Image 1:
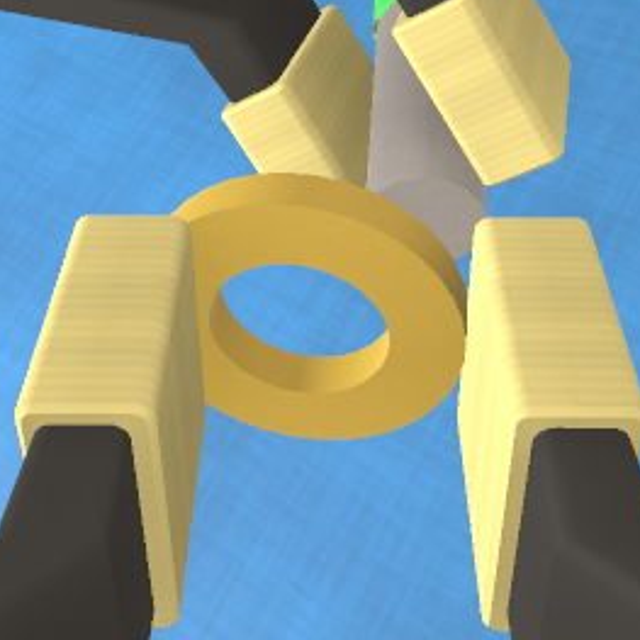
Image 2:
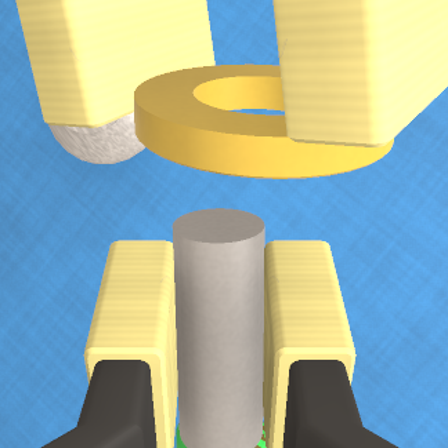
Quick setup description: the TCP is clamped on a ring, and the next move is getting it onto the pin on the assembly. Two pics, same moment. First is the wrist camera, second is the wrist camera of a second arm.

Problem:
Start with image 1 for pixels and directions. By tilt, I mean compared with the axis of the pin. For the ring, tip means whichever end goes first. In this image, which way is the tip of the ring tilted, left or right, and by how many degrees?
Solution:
Right, 5.1 degrees
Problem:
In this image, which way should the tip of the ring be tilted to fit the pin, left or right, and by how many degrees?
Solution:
Left, 5.1 degrees
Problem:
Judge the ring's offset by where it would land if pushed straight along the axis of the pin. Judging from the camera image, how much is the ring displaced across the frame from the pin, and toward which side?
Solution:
11.0 mm toward the left
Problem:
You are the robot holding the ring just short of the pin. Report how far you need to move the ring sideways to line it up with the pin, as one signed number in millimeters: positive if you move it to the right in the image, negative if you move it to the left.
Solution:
+11.0 mm
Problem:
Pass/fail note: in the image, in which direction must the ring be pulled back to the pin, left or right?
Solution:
Right
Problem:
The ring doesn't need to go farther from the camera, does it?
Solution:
Yes, it does.
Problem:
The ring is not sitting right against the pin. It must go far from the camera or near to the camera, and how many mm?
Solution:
Far from the camera, by 6.6 mm.
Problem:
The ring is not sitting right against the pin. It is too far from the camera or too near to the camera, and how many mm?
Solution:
Too near to the camera, by 6.6 mm.
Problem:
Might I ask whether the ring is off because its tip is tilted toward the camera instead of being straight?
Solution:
No
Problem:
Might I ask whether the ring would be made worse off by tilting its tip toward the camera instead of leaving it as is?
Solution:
No
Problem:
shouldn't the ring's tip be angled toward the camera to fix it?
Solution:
yes
